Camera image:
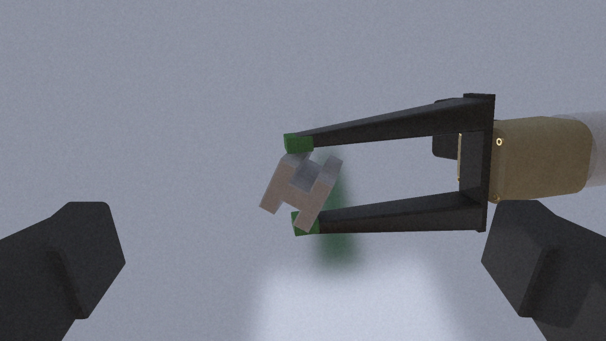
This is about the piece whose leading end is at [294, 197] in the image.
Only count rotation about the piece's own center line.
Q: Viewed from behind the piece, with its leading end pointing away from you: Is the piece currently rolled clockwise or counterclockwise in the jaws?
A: Counterclockwise

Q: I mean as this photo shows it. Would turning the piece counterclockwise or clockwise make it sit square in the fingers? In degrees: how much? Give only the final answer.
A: 30° counterclockwise

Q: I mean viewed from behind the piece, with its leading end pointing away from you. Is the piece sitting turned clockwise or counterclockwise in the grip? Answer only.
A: Counterclockwise
